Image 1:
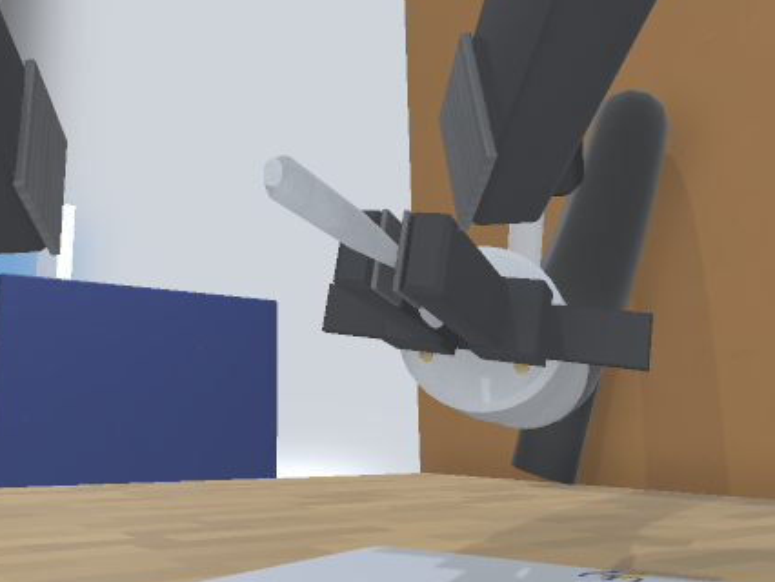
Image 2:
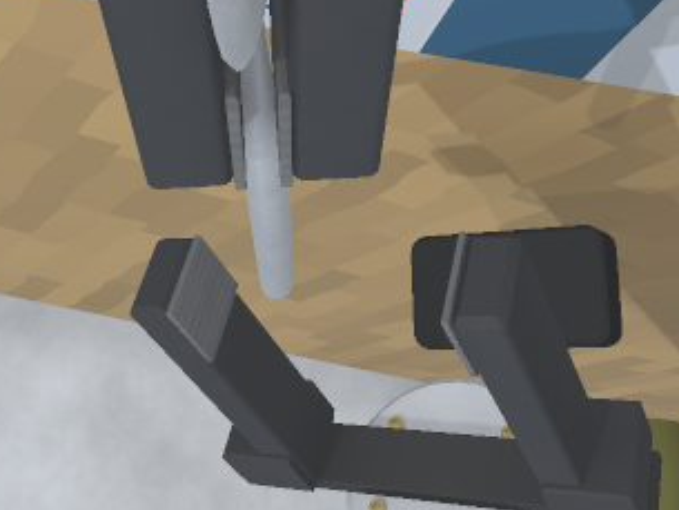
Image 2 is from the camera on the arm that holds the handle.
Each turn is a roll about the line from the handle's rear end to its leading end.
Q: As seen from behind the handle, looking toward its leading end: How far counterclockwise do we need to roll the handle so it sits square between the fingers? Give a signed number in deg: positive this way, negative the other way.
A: 8
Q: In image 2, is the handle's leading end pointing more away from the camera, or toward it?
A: away
